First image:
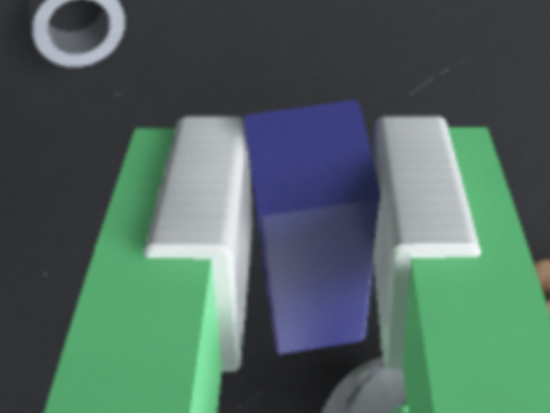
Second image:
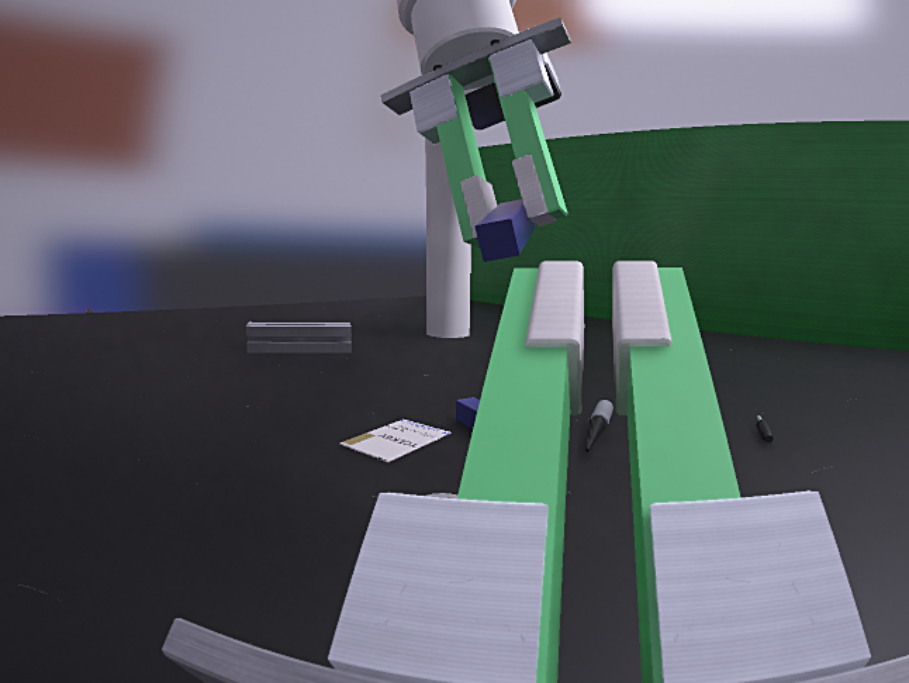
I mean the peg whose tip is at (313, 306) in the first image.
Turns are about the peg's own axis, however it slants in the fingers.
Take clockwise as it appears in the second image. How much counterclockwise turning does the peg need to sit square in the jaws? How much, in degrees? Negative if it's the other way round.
9.2

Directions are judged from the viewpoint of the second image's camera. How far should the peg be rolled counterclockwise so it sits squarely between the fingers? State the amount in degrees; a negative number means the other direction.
9.2
